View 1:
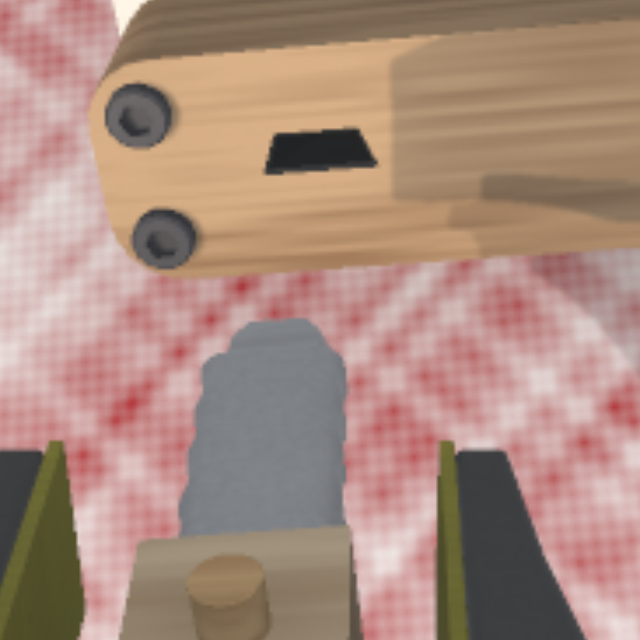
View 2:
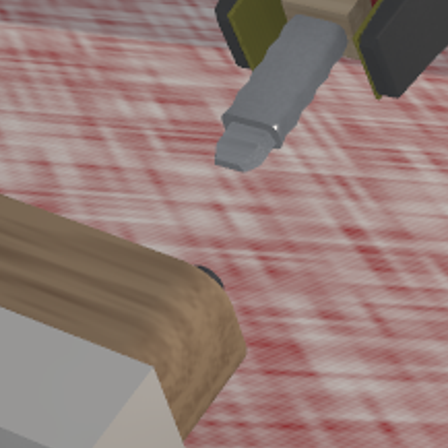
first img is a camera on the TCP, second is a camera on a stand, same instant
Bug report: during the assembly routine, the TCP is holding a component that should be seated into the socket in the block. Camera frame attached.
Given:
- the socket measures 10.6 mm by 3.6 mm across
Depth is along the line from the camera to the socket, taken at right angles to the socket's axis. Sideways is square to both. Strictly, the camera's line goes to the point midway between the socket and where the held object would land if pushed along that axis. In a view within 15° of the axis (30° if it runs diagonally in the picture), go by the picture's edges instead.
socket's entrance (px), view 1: (318, 151)
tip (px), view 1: (279, 328)
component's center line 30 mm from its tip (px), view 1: (257, 567)
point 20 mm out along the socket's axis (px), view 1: (301, 252)
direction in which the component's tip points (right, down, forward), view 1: [-0.01, -0.51, 0.86]
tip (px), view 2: (228, 165)
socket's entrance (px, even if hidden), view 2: (122, 276)
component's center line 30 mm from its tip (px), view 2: (312, 42)
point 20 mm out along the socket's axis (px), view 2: (189, 191)
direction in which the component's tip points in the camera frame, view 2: [-0.46, 0.73, -0.50]
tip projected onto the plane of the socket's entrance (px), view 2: (133, 288)
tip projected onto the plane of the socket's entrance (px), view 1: (306, 171)
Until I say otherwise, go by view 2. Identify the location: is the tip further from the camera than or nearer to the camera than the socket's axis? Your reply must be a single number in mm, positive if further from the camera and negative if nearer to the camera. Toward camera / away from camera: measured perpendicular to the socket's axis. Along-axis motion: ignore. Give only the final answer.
0.9
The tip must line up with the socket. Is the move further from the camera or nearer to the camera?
nearer
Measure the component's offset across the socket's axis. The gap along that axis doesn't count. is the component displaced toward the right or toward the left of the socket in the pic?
toward the right
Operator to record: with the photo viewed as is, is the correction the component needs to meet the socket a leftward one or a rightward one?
Leftward
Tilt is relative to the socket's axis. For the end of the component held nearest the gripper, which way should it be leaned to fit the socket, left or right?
right
